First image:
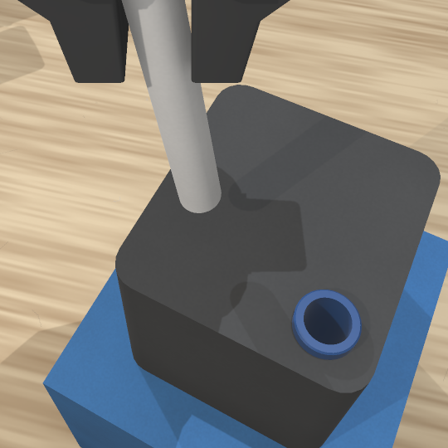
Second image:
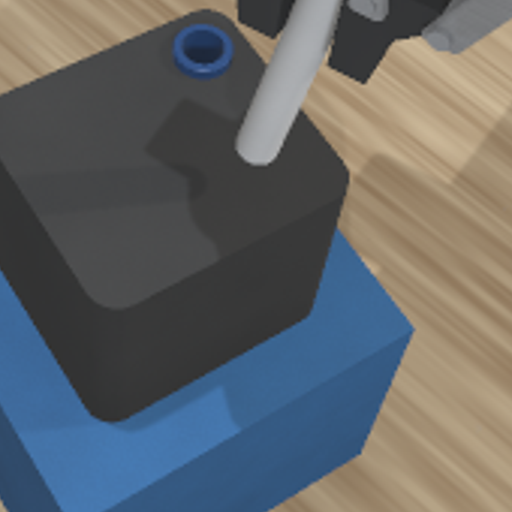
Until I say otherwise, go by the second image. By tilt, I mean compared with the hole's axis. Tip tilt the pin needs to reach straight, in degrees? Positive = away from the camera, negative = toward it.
-3.3°

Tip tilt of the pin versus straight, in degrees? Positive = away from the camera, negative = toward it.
+3.3°

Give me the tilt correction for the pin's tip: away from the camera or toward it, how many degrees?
Toward the camera, 3.3°

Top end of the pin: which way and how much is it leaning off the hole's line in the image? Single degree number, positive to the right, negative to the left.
7.4°

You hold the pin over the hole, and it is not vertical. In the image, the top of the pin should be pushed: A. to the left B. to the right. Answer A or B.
A

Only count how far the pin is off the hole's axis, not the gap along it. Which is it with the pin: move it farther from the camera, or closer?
Move it farther from the camera, 34.8 mm.

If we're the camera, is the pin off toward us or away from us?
toward us

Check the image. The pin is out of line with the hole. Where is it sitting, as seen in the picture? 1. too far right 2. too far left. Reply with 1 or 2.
1

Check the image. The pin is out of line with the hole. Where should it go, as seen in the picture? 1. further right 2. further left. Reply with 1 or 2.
2

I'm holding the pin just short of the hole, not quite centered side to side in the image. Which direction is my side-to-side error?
Rightward.
